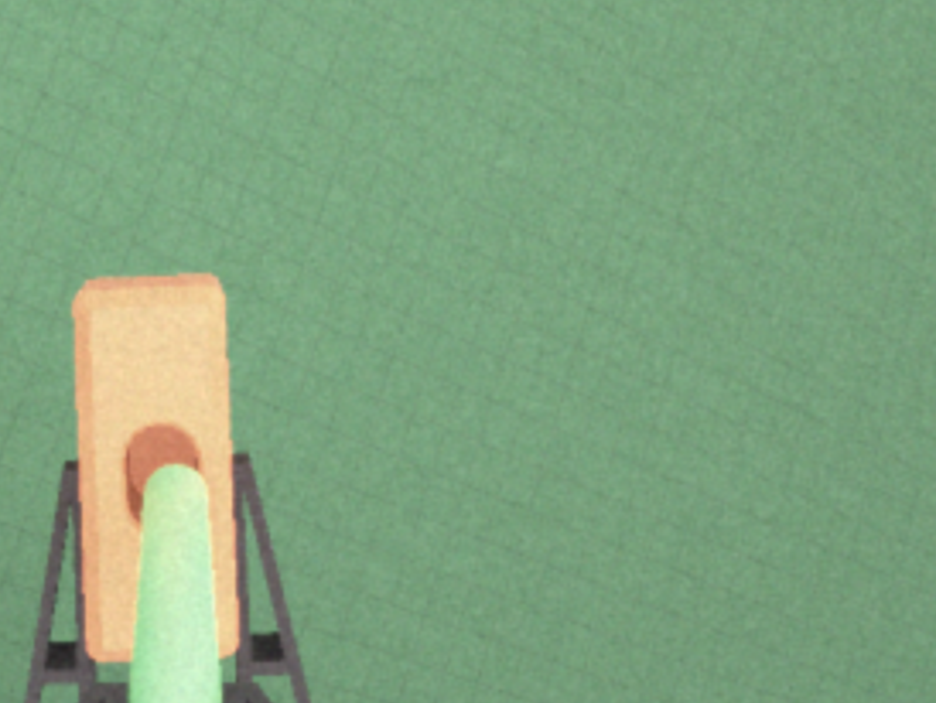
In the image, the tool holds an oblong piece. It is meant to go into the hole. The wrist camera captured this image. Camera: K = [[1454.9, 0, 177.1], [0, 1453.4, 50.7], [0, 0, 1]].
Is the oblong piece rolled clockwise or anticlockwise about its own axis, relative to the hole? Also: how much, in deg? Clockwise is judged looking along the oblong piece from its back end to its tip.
2.5° clockwise
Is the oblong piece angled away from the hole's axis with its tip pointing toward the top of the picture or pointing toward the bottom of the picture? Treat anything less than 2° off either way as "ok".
Up
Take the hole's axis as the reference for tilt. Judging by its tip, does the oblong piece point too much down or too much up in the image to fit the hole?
up
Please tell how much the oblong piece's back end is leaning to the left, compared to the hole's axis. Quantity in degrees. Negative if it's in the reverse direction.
0.1
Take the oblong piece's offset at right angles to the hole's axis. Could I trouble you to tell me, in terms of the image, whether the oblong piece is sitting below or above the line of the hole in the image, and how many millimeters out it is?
Below, 4.0 mm
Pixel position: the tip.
(175, 513)
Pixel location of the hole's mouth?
(161, 479)
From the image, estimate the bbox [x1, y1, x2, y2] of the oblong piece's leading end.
[143, 465, 207, 562]
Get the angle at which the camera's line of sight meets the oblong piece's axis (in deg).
17.4
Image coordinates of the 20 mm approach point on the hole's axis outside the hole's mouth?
(160, 520)
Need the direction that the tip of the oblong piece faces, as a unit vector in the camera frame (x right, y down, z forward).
[0.00, 0.00, 1.00]
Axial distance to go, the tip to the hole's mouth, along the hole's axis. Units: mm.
Hard to tell from nearly end-on: probably 0 to 17 mm. A look from the side would settle it.
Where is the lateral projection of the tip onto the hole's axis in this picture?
(161, 482)
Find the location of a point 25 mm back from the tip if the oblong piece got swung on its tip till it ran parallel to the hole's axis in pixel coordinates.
(175, 571)
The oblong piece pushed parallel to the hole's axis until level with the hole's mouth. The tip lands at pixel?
(175, 510)
